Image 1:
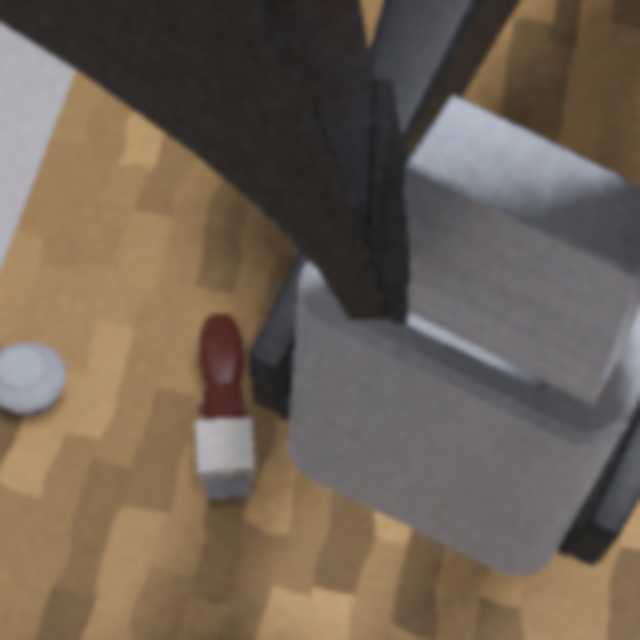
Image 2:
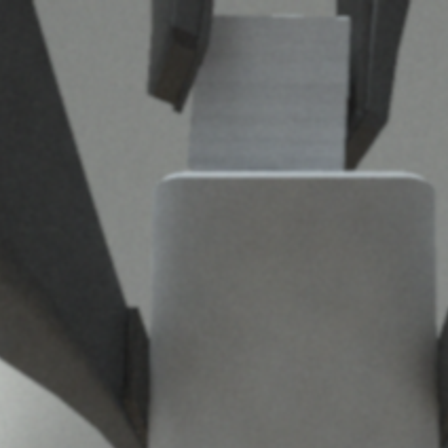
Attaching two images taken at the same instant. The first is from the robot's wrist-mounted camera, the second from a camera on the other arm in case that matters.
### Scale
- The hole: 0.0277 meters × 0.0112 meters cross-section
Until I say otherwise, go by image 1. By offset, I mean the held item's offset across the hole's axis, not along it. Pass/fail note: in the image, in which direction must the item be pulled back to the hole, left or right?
Left
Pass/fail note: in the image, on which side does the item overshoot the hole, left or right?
Right
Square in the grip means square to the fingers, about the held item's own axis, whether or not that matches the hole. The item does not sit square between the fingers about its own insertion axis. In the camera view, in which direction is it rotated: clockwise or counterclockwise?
Clockwise
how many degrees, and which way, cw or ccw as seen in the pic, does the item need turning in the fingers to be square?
25° ccw
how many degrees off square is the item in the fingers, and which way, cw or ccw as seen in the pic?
25° cw
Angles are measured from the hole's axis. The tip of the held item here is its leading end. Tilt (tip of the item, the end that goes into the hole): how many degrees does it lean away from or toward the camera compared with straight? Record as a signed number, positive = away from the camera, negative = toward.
2°
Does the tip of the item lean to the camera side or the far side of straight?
It leans to the far side, by 2°.
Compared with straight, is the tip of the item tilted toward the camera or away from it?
The tip is tilted 2° away from the camera.
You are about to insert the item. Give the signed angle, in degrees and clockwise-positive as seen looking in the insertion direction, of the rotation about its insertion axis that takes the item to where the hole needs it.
-3°
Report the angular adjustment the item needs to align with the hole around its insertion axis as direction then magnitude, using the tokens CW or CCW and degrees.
CCW 3
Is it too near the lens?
Yes
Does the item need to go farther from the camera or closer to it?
Farther from the camera, by 5.0 mm.
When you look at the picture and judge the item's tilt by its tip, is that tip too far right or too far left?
The tip is too far right.
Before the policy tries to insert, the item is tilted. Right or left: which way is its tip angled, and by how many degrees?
Right, 3 degrees
